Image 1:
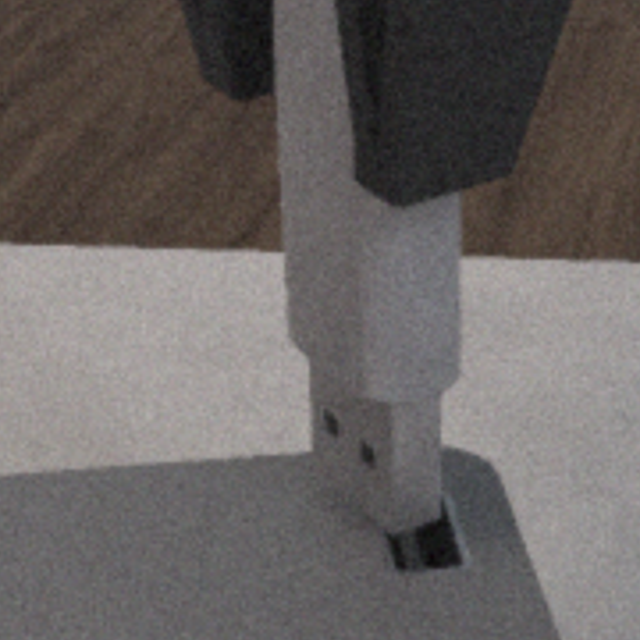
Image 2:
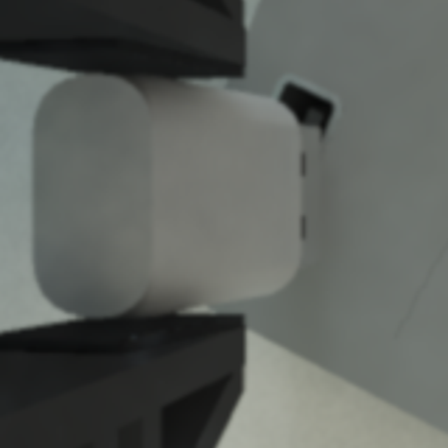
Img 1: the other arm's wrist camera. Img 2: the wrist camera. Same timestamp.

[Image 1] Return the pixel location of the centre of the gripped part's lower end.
[375, 493]
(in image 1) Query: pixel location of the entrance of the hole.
[419, 531]
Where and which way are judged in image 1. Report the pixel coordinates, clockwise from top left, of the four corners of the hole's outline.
[376, 498], [441, 493], [465, 567], [396, 572]
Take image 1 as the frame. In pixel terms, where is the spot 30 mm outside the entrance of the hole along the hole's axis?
[411, 159]
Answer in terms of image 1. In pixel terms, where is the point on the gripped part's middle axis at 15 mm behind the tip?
[371, 323]
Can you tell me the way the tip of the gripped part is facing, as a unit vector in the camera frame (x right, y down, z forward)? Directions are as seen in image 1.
[0.01, 0.84, 0.54]
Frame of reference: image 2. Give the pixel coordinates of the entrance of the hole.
[284, 156]
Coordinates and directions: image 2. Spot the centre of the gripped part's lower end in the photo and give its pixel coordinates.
[296, 196]
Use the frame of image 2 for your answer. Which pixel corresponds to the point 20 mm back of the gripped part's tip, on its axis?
[218, 196]
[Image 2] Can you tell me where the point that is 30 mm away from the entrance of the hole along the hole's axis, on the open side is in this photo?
[138, 188]
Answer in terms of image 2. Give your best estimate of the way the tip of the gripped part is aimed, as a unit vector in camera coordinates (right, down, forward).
[0.27, 0.00, 0.96]
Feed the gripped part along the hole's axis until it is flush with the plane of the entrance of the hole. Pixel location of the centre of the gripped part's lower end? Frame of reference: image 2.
[305, 193]
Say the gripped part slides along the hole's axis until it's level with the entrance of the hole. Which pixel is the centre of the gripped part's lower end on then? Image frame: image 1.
[376, 522]
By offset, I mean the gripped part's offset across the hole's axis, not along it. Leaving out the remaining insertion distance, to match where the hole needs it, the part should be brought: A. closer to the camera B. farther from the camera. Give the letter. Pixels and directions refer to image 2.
B
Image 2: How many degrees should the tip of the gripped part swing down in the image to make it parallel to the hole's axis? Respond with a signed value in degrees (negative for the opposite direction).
-4.8
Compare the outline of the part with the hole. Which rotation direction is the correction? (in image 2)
Clockwise
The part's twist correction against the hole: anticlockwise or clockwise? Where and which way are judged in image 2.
The twist correction is clockwise.
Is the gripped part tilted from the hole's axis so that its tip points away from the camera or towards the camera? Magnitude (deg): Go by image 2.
4.2° away
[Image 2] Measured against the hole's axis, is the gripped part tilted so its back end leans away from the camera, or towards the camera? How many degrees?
4.2° towards
